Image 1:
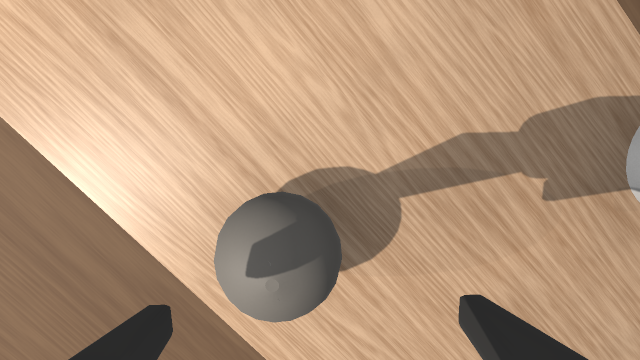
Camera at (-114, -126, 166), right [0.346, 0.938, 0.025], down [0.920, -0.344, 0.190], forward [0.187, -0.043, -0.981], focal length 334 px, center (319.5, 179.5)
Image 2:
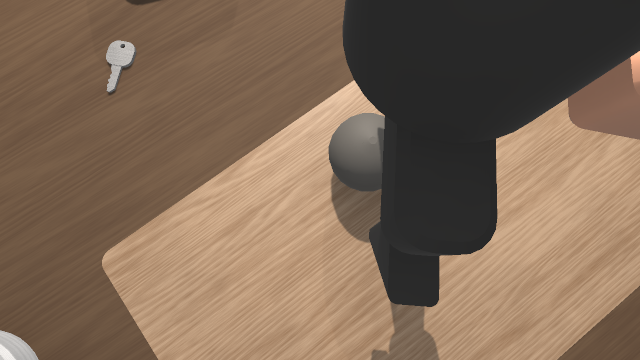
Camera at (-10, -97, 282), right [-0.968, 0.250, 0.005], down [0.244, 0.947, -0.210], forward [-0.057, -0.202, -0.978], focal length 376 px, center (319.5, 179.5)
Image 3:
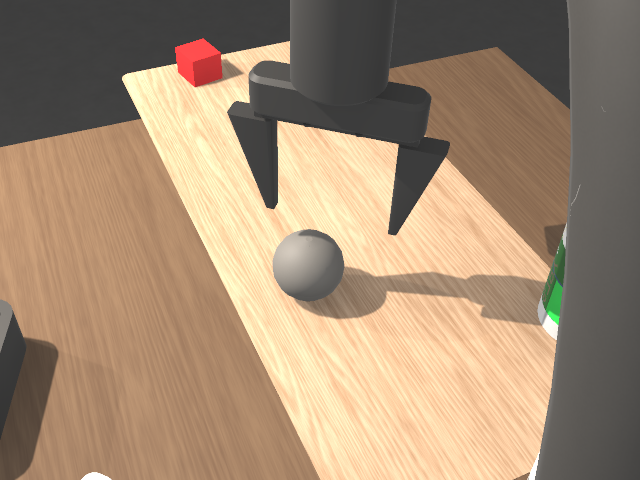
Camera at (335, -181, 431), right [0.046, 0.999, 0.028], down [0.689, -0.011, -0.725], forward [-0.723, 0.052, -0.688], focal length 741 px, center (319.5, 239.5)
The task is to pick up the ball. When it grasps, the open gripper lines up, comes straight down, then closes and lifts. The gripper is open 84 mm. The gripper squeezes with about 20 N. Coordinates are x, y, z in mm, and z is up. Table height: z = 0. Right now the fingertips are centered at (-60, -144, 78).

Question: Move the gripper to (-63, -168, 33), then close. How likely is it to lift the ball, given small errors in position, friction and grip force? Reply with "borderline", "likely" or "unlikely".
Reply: likely
